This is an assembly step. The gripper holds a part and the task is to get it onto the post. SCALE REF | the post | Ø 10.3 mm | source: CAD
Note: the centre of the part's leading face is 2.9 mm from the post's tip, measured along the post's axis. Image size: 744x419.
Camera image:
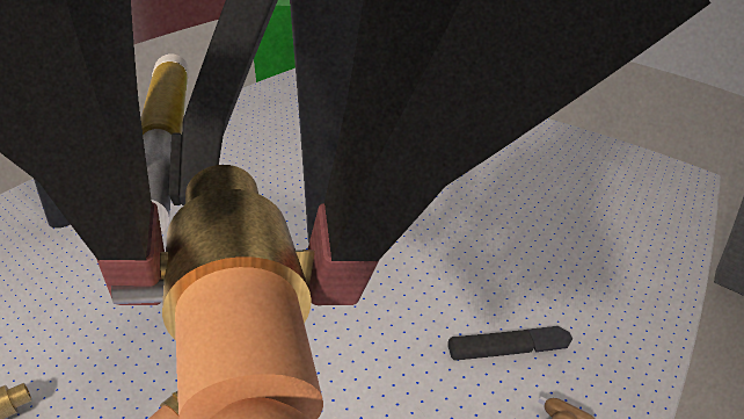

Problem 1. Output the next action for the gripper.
Swing the part's tail end 3 deg to the left and 3 deg toward the viewer, pivoting on its leading end. Move the part 0.016 m to the left and 0.009 m away from the viewer. Then slide it straight on.
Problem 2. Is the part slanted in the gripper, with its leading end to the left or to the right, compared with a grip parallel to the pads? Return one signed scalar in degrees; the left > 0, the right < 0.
+5
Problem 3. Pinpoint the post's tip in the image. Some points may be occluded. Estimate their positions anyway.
(145, 218)
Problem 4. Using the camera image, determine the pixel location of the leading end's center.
(221, 194)
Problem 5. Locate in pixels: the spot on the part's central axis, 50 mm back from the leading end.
(250, 404)
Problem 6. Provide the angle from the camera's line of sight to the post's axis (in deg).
35 deg
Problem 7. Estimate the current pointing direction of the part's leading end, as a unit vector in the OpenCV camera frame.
[-0.12, -0.65, 0.75]
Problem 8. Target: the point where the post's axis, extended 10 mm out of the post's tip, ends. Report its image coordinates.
(141, 246)
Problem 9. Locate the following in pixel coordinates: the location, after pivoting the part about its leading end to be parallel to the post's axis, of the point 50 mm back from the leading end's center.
(233, 392)
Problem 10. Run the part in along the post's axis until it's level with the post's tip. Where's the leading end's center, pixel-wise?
(221, 187)
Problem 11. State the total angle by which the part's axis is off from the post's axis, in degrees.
5 deg
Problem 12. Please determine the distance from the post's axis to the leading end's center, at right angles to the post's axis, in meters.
0.018 m
